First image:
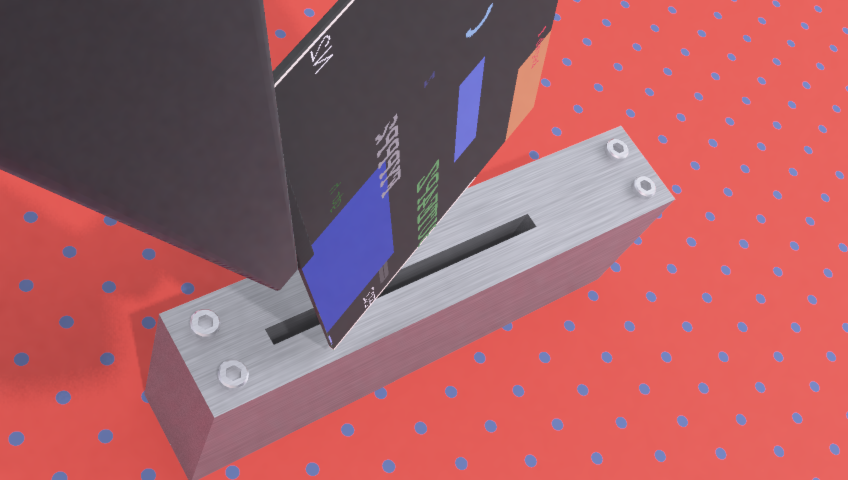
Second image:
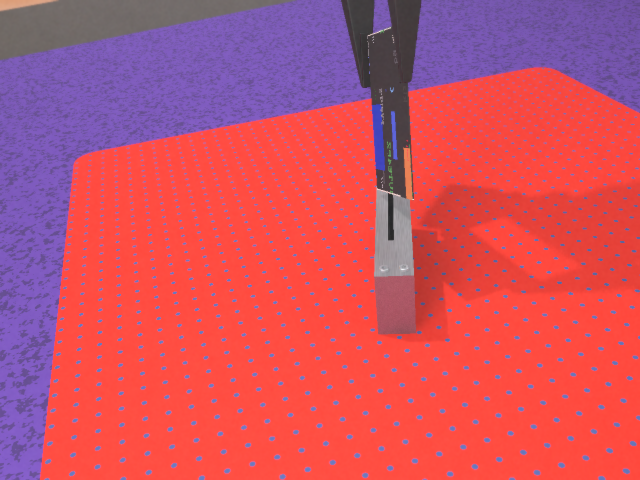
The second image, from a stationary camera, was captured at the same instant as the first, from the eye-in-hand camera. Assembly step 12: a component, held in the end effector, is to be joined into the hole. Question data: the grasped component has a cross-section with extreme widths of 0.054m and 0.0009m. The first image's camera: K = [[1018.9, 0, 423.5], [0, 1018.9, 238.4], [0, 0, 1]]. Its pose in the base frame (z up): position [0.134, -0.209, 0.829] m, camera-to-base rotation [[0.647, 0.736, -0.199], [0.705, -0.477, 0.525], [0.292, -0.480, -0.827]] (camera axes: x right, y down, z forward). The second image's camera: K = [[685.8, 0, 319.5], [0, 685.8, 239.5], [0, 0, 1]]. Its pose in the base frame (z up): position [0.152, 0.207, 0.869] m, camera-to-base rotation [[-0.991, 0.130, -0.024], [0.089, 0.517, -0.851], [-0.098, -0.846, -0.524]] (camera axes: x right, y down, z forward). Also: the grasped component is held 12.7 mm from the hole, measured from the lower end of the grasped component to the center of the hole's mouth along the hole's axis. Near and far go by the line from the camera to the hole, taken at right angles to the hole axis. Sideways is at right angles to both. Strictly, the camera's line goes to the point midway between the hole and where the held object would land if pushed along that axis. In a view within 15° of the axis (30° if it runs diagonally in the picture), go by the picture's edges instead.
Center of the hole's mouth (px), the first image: (410, 274)
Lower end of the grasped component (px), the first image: (435, 222)
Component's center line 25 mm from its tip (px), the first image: (437, 164)
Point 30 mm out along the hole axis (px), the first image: (467, 183)
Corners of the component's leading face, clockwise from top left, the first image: (524, 110), (528, 113), (339, 343), (335, 340)
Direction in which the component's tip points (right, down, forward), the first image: [0.00, 0.32, 0.95]
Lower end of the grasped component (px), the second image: (394, 194)
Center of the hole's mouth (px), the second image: (390, 213)
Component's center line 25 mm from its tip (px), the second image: (391, 148)
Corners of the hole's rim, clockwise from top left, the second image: (387, 189), (393, 189), (393, 240), (387, 240)
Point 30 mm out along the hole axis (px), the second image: (388, 164)
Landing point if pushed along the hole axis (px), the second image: (395, 215)
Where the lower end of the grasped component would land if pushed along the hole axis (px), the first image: (413, 258)
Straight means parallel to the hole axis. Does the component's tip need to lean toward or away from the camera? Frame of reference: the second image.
It needs to lean away from the camera.
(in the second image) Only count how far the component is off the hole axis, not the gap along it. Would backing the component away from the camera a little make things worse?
No
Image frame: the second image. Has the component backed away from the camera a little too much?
No
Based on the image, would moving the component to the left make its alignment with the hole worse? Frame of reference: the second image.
No
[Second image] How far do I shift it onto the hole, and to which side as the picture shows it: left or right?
2.4 mm to the left
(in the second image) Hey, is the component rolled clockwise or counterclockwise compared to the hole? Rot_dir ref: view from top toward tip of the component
Counterclockwise
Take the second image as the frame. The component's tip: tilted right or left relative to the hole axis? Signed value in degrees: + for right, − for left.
1
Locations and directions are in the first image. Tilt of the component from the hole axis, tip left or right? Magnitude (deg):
Right, 9 degrees
